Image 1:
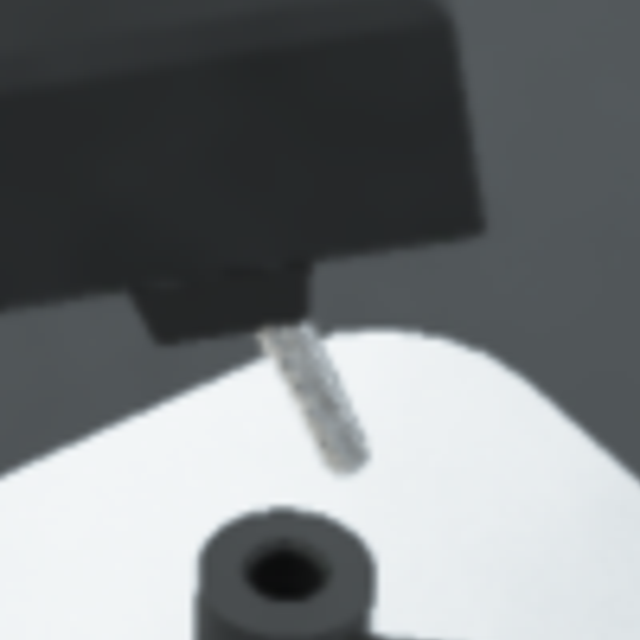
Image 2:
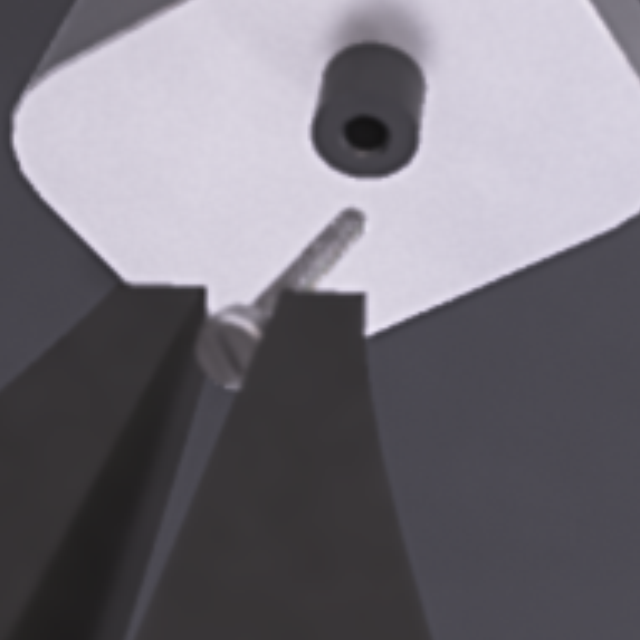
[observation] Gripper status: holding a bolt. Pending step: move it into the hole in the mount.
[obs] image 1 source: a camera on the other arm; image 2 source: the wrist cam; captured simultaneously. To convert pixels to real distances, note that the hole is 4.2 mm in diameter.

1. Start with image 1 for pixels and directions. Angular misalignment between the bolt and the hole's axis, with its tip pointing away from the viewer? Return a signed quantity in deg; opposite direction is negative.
15
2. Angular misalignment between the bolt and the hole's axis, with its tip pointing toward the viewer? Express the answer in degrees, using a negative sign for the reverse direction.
-15
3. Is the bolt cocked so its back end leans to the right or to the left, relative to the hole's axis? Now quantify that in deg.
left, 17 degrees
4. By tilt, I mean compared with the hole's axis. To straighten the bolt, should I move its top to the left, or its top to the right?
Top to the right
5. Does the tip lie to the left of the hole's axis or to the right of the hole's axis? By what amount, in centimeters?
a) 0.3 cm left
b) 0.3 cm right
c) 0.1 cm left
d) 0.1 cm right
b
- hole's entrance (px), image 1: (286, 570)
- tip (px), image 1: (346, 456)
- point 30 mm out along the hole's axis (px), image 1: (309, 148)
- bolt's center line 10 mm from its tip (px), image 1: (299, 355)
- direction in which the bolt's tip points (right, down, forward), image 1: [0.29, 0.44, 0.85]
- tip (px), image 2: (353, 221)
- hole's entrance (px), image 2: (364, 136)
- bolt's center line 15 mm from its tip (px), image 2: (292, 286)
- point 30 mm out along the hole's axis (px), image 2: (322, 369)
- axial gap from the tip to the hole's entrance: 0.9 cm
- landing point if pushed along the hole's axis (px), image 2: (364, 160)
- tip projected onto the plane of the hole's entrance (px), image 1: (338, 571)
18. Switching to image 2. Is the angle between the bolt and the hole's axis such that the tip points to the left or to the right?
right
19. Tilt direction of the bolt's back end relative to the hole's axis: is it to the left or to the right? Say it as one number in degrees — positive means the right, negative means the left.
-15
